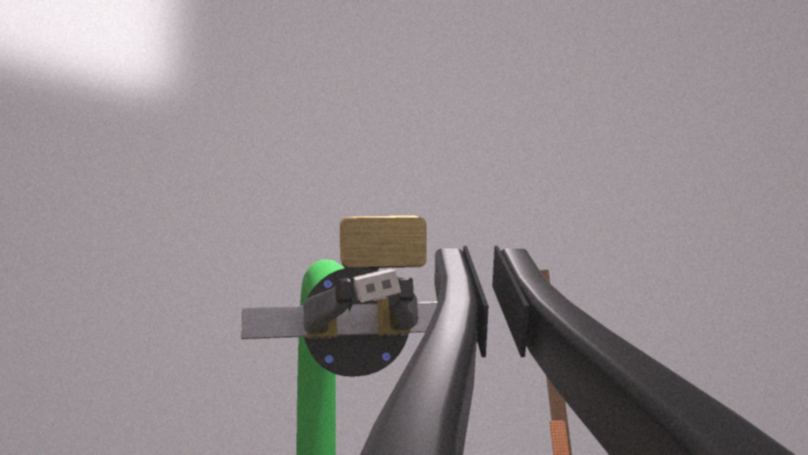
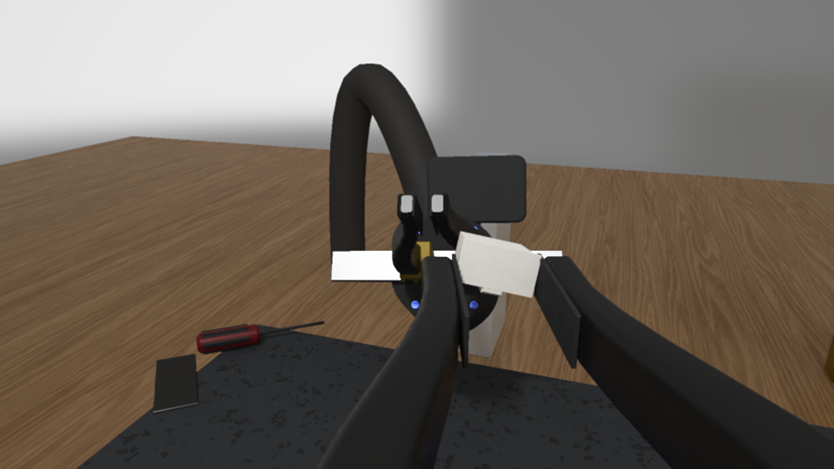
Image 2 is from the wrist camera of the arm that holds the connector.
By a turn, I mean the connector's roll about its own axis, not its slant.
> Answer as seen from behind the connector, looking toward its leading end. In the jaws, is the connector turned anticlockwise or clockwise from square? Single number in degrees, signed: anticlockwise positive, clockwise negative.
-12.2
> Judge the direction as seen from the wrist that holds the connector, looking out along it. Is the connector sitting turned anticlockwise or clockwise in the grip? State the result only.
Clockwise
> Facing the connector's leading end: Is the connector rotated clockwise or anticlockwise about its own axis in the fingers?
Anticlockwise
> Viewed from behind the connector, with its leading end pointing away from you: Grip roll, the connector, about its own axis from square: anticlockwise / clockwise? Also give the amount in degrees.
12.2° clockwise
